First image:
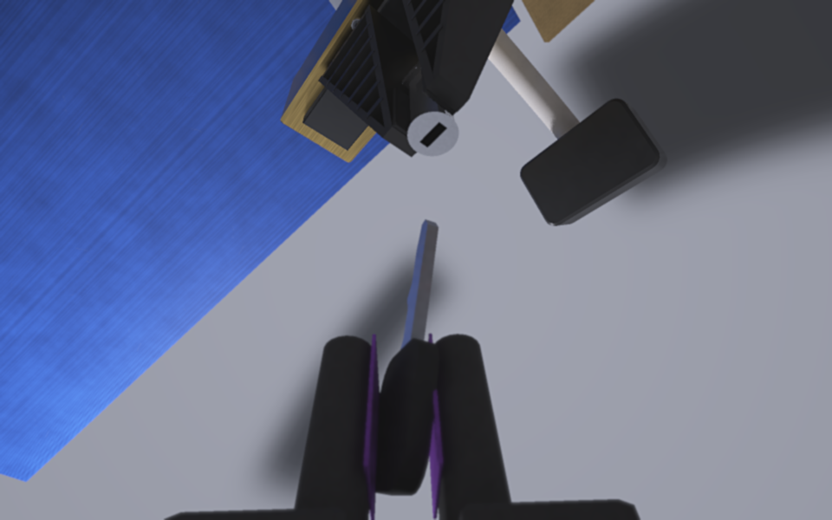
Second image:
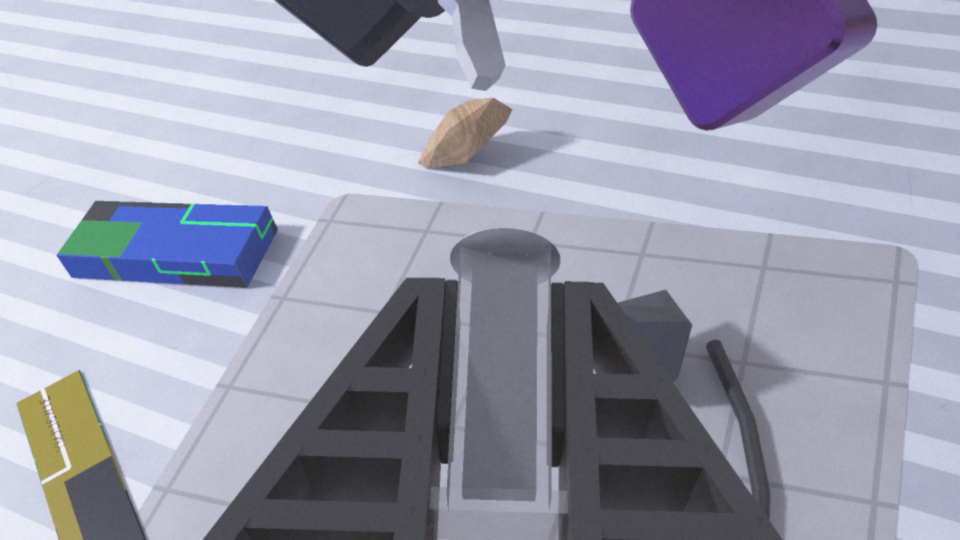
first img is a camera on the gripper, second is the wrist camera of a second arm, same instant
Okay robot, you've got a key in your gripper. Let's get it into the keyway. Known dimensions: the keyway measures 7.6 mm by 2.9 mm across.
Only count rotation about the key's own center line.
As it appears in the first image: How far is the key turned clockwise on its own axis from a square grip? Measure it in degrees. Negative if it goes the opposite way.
17
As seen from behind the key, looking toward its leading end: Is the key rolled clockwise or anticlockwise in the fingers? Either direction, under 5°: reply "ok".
Clockwise
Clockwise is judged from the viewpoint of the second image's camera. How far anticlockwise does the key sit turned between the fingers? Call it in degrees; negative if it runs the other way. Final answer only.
17
